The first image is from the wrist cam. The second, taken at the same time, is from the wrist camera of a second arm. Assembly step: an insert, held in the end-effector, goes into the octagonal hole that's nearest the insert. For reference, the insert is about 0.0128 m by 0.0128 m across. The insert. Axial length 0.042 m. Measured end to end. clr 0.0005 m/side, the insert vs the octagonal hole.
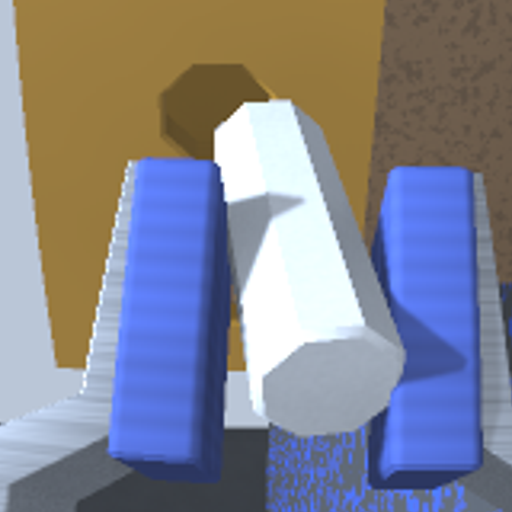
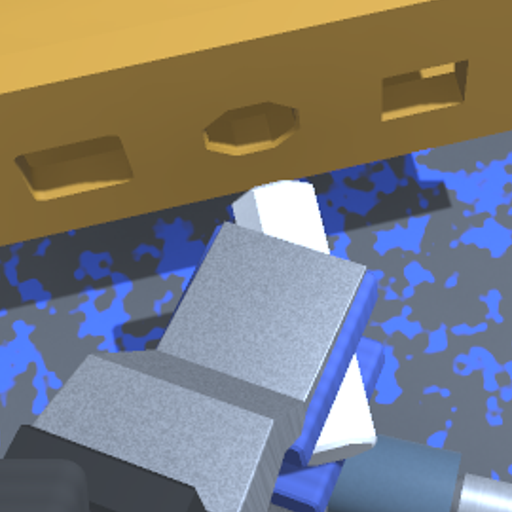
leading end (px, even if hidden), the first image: (266, 146)
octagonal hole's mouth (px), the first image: (217, 116)
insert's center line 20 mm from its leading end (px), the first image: (291, 241)
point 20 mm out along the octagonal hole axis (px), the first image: (217, 200)
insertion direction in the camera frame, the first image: [-0.07, -0.45, 0.89]
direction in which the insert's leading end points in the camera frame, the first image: [-0.15, -0.45, 0.88]
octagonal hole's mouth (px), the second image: (252, 129)
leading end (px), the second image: (272, 196)
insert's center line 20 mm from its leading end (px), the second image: (301, 316)
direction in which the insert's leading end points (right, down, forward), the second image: [-0.24, -0.91, 0.34]
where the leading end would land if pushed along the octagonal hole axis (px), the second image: (260, 145)
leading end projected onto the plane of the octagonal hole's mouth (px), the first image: (263, 111)

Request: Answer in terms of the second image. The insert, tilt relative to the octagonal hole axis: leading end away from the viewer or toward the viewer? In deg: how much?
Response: 5° toward

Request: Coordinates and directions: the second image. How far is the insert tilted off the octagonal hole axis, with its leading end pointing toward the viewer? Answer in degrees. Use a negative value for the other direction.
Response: +5

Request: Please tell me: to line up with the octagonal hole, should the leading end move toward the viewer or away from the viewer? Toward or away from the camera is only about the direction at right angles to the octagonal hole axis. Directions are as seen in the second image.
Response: toward

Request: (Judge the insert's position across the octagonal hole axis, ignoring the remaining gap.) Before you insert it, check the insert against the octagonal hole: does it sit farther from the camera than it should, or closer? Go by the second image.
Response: Farther

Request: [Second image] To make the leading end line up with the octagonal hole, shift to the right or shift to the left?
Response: left

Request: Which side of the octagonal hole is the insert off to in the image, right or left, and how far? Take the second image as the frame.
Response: Right, 0.7 mm

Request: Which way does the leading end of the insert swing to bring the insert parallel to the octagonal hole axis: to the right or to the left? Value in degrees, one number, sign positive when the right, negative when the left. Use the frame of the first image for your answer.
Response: +5

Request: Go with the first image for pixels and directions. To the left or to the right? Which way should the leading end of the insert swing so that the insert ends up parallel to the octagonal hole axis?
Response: right

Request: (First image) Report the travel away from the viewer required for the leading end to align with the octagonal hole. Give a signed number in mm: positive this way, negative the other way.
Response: +0.5
